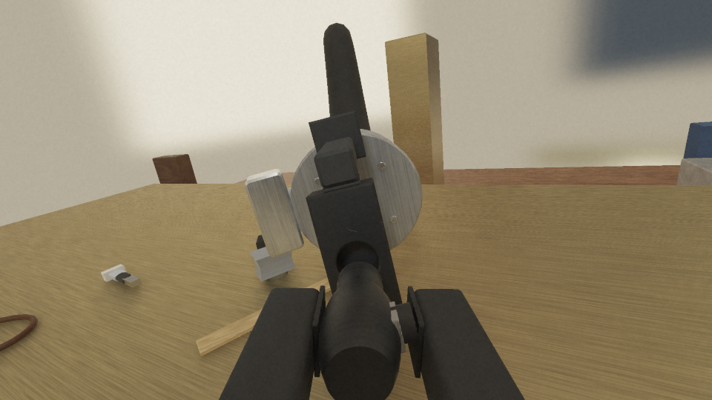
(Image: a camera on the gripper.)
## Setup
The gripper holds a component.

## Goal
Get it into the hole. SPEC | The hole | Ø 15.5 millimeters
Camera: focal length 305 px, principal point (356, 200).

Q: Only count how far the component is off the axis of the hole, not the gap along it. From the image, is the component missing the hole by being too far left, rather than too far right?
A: No
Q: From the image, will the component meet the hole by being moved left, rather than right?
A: Yes
